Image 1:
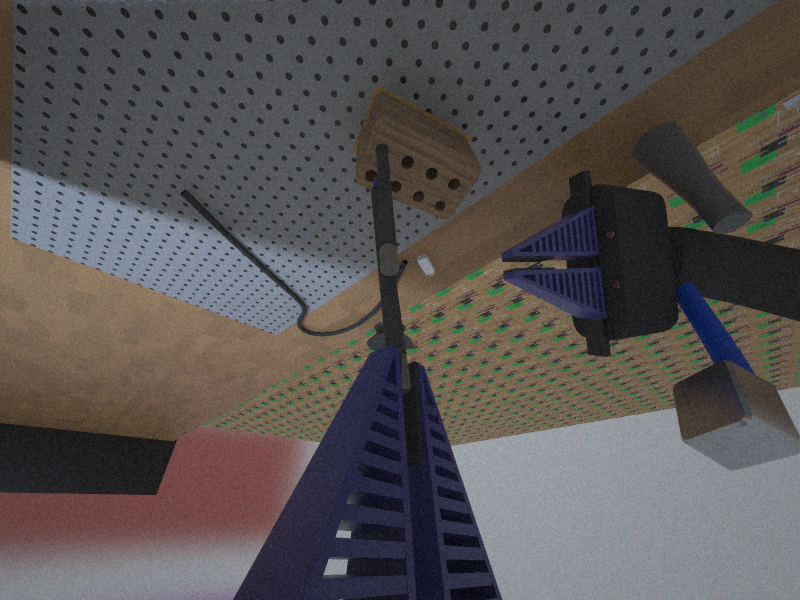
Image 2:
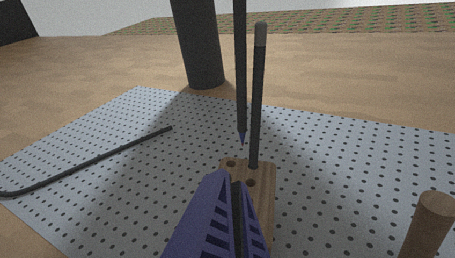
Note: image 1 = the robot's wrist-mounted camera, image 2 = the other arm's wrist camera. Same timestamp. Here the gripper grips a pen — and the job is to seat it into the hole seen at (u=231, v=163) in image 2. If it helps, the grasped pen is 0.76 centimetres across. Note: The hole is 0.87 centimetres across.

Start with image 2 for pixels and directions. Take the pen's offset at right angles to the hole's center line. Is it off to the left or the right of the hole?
right

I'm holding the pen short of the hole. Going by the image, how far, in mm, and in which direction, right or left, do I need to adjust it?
9.4 mm, left

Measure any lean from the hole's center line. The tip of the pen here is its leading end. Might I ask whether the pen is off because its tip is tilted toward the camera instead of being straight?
No

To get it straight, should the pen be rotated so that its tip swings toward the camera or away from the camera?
Toward the camera

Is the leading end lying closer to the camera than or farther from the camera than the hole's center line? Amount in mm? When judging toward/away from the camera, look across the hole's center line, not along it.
0.5 mm closer
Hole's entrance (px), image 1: (371, 176)
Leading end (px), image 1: (375, 177)
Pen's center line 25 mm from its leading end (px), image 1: (378, 200)
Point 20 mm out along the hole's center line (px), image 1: (371, 190)
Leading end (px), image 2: (242, 146)
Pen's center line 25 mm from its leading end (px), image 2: (242, 121)
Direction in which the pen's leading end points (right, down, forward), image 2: [0.05, 0.79, 0.61]
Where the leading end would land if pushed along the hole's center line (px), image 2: (242, 164)
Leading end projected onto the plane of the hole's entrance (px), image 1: (375, 163)

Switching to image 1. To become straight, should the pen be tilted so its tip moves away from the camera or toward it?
It should be tilted so its tip moves away from the camera.
